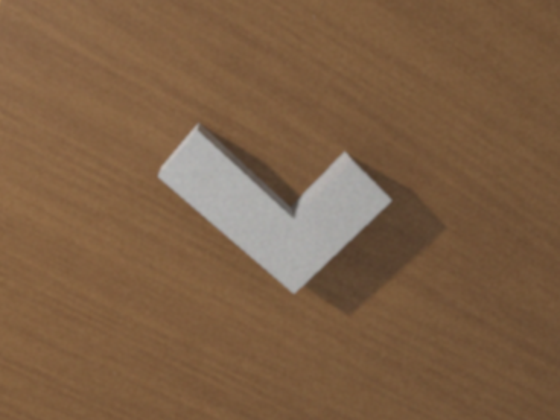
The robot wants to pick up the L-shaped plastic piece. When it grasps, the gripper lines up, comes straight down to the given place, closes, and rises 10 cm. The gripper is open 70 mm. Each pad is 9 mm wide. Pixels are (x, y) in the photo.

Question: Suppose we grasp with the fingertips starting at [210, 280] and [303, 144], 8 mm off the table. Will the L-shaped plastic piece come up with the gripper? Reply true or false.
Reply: true
